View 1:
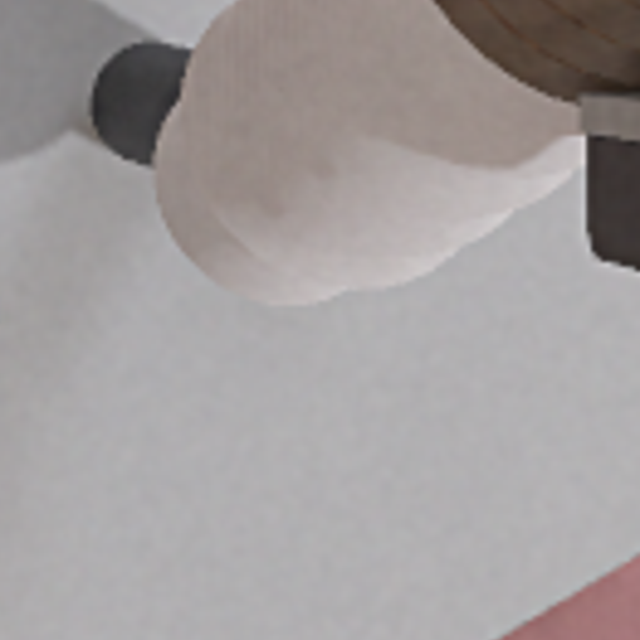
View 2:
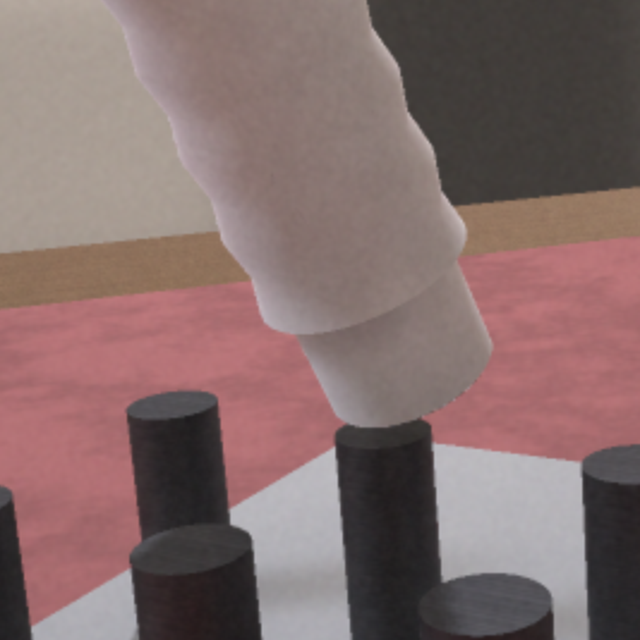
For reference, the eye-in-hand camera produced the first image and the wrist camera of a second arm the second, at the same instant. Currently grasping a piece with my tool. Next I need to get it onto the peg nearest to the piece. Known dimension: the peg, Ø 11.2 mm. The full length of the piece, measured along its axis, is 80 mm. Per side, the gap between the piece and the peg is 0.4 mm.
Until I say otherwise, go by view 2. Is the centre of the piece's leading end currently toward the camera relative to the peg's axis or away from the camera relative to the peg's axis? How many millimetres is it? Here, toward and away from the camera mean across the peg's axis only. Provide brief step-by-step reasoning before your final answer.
View 2: leading end at (412, 373), peg at (383, 431)
View 1: leading end at (273, 184), peg at (263, 133)
Let g be the gap along the axis, d the offset away from view 2's camera, and s the offset to the right in view 2
s ≈ 3.8 mm
In view 2 it looks 6.2 mm out along the axis: 0.94 g + 0.33 d = 6.2
In view 1 it looks 1.7 mm out along the axis: 0.39 g + 0.88 d - 0.26 s = 1.7
Solving: g = 6.5 mm, d = 0.2 mm
=> 0.2 mm away
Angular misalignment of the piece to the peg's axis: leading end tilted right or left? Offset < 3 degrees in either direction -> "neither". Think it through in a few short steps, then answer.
Leading end at (412, 373)
30 mm back along its center line: (306, 147)
If it were straight, that would be at (394, 112)
The difference has a component of 88.9 px left
At about 9.45 px/mm, that's 88.9 / 9.45 = 9.4 mm
Its tail end leans asin(9.4 / 30) = 18° that way, so its leading end points right
=> Right
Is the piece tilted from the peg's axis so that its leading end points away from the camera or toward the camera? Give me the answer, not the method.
Away
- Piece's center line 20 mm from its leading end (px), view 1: (364, 107)
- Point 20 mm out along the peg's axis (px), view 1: (369, 160)
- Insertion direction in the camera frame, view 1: [-0.23, 0.00, 0.97]
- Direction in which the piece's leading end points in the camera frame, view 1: [-0.18, 0.39, 0.90]
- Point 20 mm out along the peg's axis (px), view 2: (370, 261)
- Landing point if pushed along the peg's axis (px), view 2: (416, 428)
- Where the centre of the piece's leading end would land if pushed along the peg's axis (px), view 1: (241, 174)
